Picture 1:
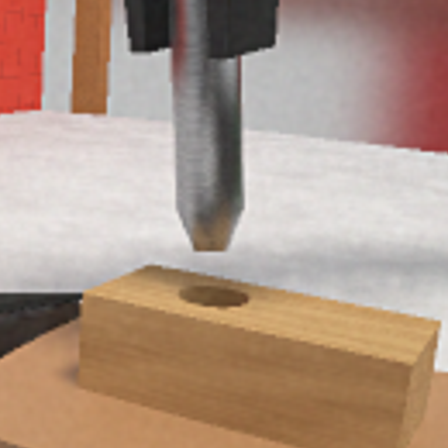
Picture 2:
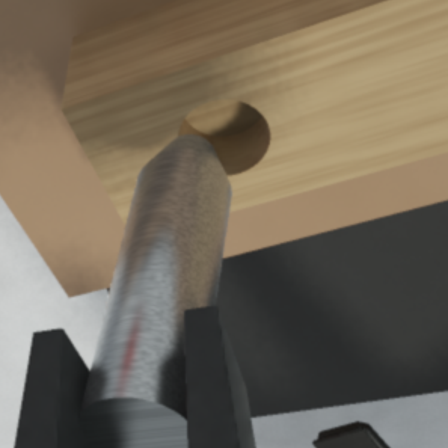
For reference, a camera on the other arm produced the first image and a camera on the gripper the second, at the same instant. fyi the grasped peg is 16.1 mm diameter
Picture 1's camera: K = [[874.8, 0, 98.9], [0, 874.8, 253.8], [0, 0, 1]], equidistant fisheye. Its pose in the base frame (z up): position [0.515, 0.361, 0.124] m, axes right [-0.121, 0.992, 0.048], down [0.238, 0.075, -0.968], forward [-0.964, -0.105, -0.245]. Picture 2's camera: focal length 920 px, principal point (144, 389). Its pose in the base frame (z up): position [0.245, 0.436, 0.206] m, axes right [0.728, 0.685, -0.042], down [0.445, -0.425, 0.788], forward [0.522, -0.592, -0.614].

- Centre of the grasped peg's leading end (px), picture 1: (211, 249)
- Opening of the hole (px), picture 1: (213, 296)
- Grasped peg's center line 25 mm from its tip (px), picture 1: (208, 141)
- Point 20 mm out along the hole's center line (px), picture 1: (220, 210)
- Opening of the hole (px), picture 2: (223, 139)
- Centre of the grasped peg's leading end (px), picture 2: (191, 153)
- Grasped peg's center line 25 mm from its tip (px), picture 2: (170, 257)
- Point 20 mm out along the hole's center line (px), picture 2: (225, 213)
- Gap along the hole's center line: 9.4 mm
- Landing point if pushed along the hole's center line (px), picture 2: (191, 120)
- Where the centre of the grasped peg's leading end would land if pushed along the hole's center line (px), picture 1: (208, 287)
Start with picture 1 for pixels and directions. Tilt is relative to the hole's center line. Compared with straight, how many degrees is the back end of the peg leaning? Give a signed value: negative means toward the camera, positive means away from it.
+3.7°
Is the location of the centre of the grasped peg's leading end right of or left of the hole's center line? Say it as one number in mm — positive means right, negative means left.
-1.5
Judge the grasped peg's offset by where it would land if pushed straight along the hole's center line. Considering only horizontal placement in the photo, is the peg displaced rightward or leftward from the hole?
It's displaced leftward.
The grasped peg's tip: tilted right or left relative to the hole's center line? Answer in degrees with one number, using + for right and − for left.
5.7
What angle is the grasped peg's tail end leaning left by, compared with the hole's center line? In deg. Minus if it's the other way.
5.7
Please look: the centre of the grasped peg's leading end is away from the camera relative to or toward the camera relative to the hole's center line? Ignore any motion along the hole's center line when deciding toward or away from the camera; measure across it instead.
Away
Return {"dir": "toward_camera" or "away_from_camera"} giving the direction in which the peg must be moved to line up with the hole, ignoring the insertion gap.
{"dir": "toward_camera"}
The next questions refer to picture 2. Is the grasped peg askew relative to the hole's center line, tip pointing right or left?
Right
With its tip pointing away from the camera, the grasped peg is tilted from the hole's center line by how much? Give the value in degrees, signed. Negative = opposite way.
-1.1
